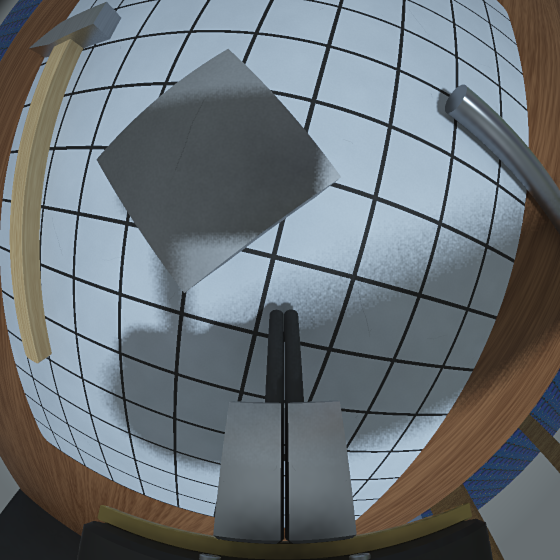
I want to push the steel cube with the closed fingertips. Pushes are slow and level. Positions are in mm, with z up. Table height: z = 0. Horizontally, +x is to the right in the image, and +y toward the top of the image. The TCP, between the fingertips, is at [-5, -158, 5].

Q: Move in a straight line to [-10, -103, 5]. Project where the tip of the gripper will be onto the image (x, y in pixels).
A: [274, 205]

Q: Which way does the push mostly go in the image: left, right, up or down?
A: up

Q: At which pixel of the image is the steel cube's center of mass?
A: [222, 175]

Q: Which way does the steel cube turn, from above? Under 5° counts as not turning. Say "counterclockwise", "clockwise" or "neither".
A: counterclockwise
